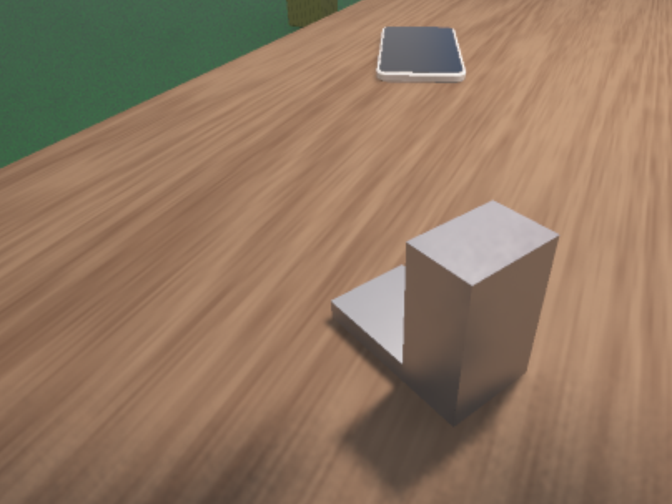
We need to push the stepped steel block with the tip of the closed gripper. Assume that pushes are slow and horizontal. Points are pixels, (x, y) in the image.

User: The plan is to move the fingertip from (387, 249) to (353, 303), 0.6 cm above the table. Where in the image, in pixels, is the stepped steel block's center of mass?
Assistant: (457, 315)

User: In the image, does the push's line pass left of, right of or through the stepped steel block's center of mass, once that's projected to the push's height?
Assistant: Left of it

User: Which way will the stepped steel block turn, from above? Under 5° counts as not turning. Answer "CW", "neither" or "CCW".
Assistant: CCW
